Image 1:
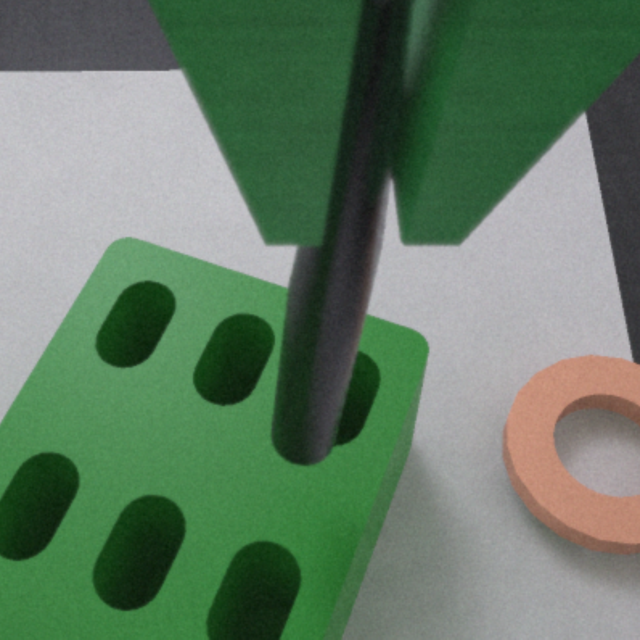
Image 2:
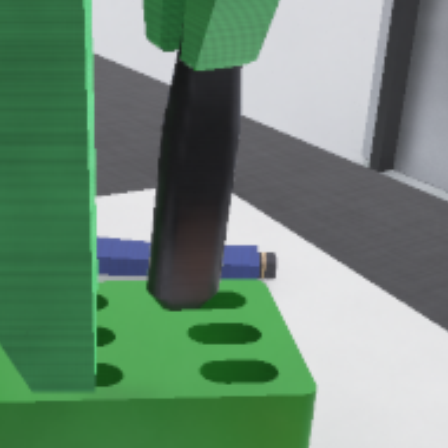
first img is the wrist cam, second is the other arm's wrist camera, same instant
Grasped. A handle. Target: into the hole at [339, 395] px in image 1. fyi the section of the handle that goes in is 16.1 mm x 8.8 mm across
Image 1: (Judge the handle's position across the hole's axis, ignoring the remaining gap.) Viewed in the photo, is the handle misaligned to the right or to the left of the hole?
Left
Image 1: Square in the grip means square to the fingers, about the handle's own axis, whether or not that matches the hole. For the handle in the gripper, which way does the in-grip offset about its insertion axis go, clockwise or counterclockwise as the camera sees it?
clockwise
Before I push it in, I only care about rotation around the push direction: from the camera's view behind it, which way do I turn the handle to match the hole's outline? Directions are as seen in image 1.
Clockwise
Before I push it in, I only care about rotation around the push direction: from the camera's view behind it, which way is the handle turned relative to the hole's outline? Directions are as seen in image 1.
Counterclockwise
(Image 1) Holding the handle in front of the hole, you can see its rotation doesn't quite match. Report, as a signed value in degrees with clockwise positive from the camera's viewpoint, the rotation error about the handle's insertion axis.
-8.5 degrees
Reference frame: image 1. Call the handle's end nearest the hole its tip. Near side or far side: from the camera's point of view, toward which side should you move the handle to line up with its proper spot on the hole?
Far side
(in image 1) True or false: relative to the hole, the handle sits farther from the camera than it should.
False
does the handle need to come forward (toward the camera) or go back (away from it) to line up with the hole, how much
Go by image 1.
back, 13.5 mm
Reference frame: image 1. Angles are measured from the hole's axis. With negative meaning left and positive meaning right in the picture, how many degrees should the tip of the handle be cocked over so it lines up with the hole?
4.9°
